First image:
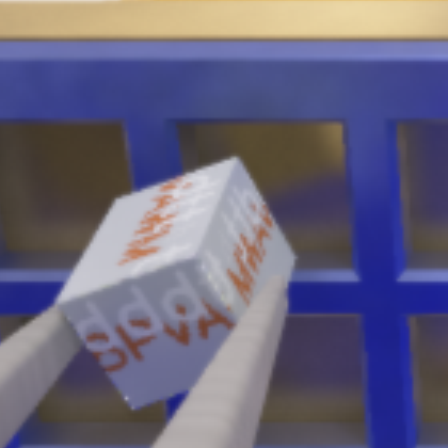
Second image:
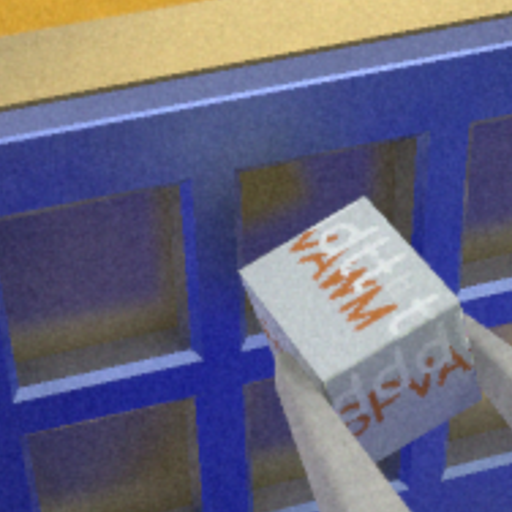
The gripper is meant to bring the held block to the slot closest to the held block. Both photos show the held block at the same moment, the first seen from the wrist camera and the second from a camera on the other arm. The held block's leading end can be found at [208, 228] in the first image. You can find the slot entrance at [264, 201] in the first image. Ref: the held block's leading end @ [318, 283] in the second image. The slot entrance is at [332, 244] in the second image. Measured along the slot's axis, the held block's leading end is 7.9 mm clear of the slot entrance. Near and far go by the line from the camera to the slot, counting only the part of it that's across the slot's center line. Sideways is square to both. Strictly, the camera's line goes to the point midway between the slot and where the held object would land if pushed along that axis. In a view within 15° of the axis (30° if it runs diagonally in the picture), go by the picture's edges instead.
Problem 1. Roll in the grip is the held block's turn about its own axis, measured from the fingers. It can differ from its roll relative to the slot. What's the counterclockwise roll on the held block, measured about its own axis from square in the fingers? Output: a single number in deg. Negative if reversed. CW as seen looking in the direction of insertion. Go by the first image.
19

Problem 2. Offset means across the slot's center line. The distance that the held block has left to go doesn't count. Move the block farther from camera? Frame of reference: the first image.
No

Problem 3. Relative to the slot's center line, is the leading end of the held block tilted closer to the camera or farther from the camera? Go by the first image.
closer

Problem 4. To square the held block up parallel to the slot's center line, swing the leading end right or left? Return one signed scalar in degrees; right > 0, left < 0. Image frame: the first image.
9

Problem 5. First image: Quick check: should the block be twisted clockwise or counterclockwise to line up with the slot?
clockwise

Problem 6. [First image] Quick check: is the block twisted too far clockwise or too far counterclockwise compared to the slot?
counterclockwise
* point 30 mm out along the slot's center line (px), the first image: [181, 319]
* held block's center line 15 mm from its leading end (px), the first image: [178, 298]
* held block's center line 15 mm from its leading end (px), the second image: [378, 356]
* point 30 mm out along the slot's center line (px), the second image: [433, 370]
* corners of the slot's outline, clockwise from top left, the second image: [243, 177], [420, 141], [412, 305], [249, 341]
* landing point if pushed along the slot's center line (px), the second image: [295, 252]
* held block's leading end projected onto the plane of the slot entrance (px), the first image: [228, 202]
